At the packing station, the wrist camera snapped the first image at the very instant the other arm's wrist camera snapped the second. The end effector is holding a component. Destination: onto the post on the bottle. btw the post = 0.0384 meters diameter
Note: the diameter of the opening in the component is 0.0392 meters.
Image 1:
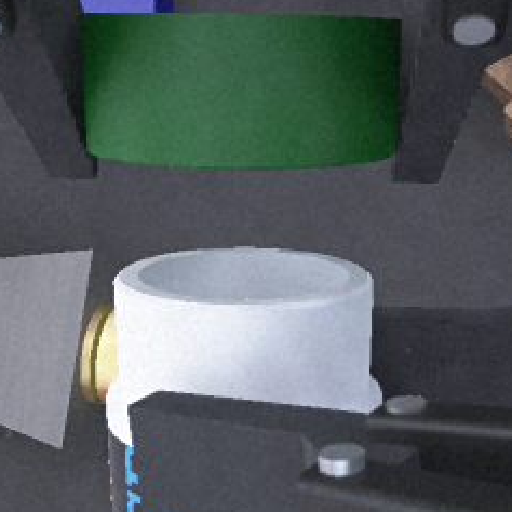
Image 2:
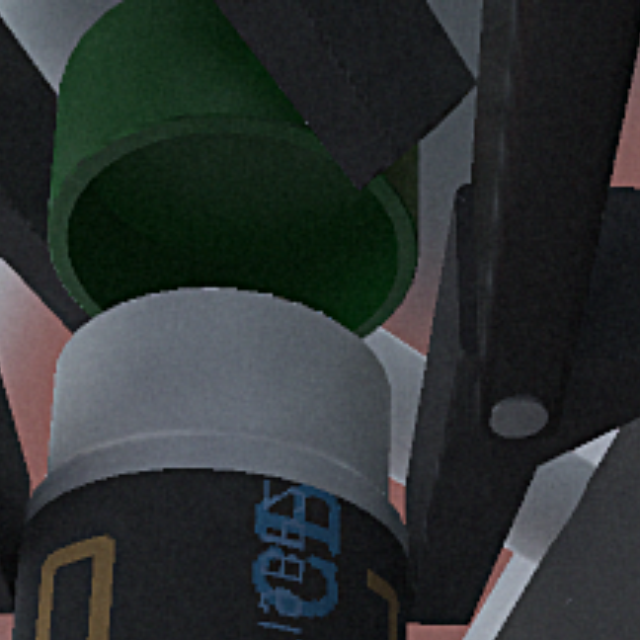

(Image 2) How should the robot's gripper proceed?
It's lined up and straight, so push it straight on.
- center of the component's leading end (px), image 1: (243, 149)
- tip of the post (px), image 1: (244, 272)
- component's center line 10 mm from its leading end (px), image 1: (242, 76)
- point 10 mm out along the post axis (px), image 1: (243, 205)
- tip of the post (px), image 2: (224, 394)
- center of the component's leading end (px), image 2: (233, 260)
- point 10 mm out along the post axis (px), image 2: (228, 318)
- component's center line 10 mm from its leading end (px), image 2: (236, 188)
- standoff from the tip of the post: 18 mm
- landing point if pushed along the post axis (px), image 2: (226, 395)
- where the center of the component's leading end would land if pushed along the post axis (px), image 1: (244, 272)
